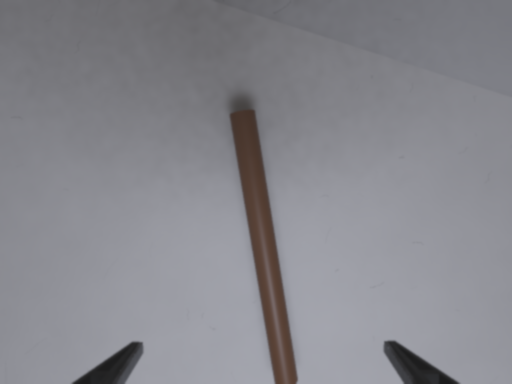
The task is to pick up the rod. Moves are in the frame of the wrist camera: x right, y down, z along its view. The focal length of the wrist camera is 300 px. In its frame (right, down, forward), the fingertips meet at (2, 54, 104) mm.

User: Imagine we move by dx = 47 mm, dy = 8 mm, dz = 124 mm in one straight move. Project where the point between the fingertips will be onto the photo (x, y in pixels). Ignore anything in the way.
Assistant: (321, 272)

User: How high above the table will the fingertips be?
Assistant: 7 mm

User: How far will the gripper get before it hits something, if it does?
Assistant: About 122 mm

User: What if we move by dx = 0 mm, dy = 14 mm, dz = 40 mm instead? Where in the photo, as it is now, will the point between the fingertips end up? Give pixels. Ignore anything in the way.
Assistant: (260, 332)

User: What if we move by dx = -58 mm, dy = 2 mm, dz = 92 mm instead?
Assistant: (170, 277)
